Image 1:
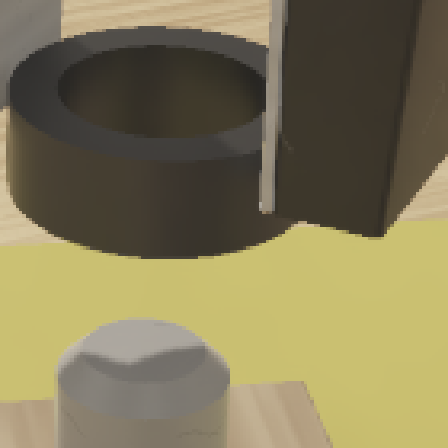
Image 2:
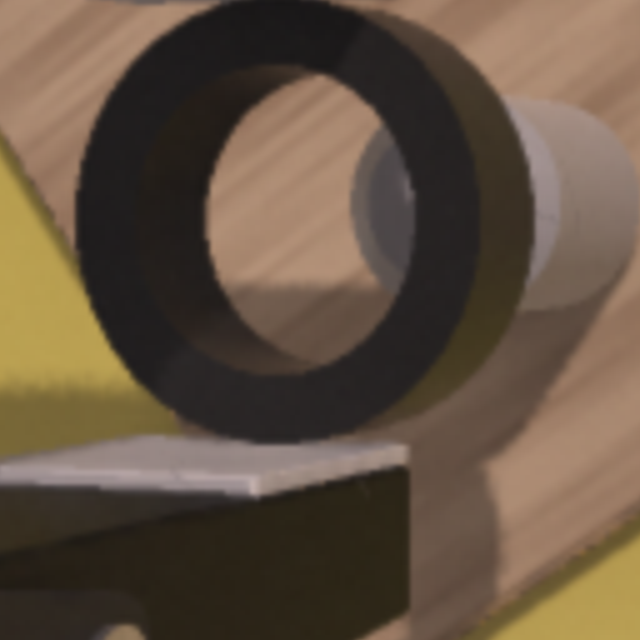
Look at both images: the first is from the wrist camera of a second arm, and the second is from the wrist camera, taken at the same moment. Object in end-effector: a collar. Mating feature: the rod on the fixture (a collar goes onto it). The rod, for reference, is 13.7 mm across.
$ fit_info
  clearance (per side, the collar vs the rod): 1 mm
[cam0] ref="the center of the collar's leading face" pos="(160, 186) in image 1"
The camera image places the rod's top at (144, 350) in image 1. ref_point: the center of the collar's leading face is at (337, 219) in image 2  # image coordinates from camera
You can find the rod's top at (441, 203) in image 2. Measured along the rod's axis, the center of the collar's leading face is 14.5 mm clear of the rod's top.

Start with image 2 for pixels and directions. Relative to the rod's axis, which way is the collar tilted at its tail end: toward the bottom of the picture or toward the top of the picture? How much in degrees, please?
0°
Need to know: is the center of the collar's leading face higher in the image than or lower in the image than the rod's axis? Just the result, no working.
Lower
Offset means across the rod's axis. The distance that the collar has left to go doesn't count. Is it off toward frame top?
No
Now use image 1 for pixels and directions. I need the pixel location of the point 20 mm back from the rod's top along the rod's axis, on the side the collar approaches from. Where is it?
(151, 117)
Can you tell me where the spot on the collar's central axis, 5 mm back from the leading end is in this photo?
(162, 126)
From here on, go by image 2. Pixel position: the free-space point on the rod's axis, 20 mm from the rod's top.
(293, 202)
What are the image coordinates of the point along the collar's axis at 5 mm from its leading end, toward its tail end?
(297, 219)
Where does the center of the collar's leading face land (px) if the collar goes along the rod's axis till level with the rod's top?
(441, 218)
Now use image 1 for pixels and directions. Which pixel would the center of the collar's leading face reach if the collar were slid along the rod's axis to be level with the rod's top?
(154, 352)
